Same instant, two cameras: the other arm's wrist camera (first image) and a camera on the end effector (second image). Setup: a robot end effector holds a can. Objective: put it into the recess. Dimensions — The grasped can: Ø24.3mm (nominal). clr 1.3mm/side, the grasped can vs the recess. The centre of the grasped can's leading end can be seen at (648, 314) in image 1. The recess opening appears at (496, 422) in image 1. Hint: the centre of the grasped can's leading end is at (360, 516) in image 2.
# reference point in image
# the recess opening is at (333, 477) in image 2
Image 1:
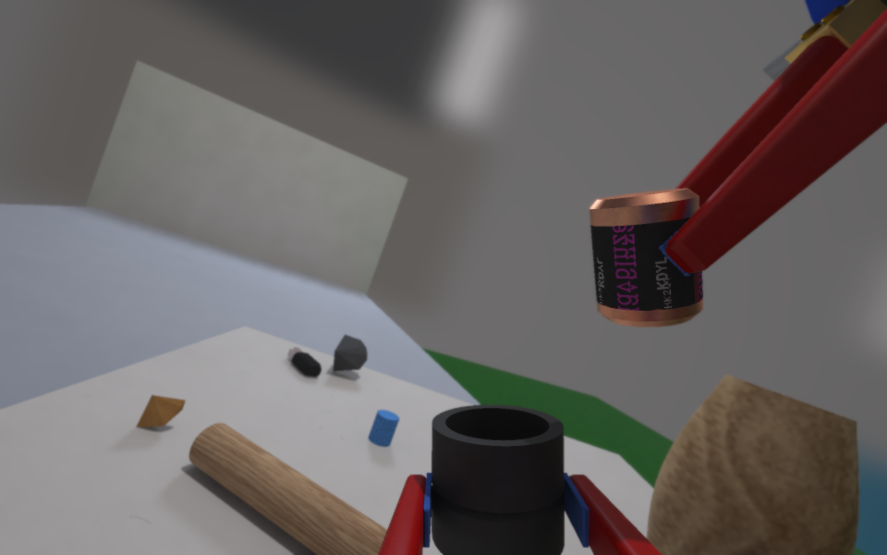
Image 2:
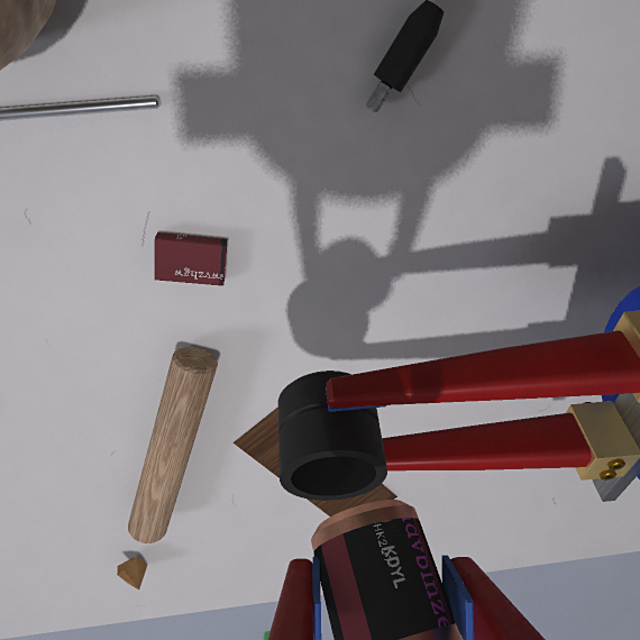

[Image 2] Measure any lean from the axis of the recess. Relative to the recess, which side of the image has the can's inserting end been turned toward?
Left

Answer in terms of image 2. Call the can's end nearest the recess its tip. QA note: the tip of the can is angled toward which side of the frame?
Left

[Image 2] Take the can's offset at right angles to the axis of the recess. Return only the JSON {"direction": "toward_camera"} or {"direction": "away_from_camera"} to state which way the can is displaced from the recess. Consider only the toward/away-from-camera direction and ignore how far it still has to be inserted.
{"direction": "toward_camera"}

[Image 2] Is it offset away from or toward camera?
Toward

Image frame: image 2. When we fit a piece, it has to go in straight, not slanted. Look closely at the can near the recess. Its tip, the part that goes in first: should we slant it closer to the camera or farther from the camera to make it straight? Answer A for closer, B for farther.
B

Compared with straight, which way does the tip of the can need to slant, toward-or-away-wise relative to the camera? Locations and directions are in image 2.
Away from the camera
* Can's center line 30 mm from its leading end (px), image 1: (641, 196)
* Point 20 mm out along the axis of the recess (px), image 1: (496, 345)
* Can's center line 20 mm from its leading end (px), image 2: (390, 616)
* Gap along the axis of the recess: 28 mm
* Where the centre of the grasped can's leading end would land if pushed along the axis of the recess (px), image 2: (347, 409)
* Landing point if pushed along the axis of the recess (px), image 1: (649, 426)

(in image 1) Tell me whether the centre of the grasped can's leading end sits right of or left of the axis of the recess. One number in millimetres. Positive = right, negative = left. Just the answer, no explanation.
38

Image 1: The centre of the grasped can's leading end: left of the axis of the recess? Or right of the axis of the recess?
Right
